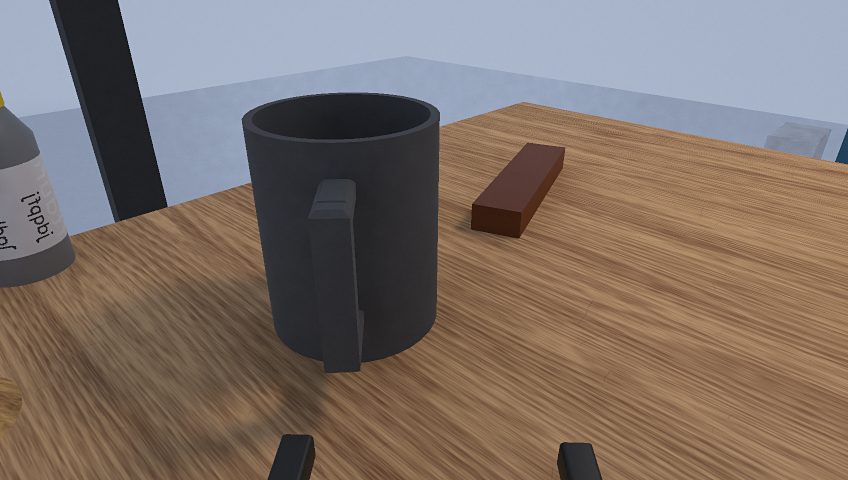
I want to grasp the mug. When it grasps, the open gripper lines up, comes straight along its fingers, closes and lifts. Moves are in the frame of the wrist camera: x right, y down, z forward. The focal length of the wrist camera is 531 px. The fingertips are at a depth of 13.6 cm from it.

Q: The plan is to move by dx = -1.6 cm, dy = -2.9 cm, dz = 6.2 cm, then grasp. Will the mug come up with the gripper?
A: Yes
